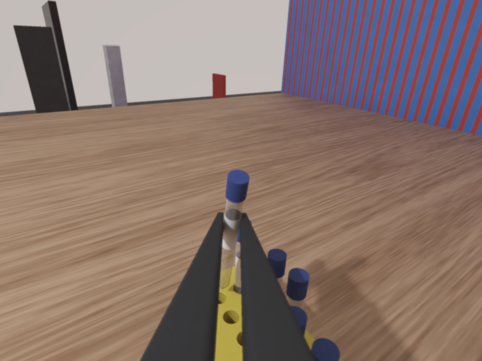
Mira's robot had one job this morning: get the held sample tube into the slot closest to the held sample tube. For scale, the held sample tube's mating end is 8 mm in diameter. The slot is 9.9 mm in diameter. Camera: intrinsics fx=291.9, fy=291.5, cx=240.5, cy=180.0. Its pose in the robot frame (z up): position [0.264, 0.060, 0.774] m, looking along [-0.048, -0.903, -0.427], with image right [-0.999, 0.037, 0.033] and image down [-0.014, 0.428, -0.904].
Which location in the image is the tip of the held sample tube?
x=222, y=287

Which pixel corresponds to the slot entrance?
x=218, y=297

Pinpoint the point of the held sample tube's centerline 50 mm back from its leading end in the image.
x=229, y=239

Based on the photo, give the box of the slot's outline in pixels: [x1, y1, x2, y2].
[211, 291, 226, 303]

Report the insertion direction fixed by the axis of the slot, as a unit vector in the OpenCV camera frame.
[-0.03, 0.90, 0.43]

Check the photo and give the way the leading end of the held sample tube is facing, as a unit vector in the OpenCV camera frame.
[-0.12, 0.75, 0.65]

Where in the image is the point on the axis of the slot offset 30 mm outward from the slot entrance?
x=218, y=261

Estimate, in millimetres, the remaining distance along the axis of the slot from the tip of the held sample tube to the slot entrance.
6 mm

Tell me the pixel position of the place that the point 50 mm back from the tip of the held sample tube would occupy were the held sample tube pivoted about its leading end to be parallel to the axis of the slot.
x=222, y=222

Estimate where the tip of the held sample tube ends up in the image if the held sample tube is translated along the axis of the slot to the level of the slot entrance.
x=222, y=295

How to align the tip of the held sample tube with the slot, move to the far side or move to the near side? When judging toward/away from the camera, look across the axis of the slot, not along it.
Near side

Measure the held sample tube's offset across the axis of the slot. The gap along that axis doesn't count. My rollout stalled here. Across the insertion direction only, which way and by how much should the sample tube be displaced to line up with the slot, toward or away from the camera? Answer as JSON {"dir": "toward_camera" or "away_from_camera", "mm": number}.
{"dir": "toward_camera", "mm": 2}

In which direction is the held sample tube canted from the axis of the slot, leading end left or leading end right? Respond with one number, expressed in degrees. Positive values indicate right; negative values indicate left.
-4

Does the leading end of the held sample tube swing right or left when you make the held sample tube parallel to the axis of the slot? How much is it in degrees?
Right, 4 deg

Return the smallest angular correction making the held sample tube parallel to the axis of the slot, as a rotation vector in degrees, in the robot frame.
[16, 4, 0]

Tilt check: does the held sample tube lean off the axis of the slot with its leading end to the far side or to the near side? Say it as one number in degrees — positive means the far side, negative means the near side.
16

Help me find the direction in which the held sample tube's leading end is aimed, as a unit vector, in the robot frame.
[0.07, -0.27, -0.96]

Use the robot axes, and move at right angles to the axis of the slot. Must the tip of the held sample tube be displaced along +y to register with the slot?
Yes

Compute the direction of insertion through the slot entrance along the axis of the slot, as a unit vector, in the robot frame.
[0.00, 0.00, -1.00]

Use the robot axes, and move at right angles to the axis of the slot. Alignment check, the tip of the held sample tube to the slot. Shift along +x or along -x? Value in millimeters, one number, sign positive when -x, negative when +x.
-2

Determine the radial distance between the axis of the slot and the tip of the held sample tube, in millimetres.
3 mm
